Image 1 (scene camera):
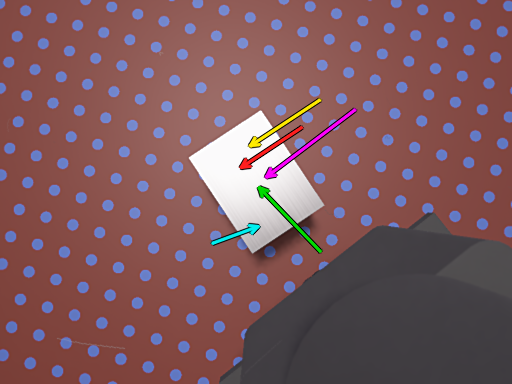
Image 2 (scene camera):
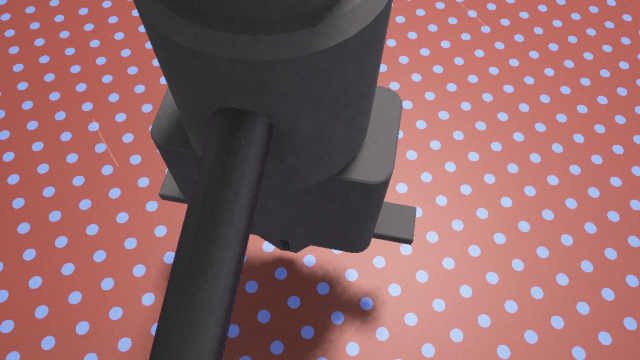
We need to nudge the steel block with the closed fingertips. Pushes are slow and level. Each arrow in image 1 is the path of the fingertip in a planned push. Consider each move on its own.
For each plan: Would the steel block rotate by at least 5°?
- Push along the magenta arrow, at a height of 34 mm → No
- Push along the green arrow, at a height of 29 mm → No
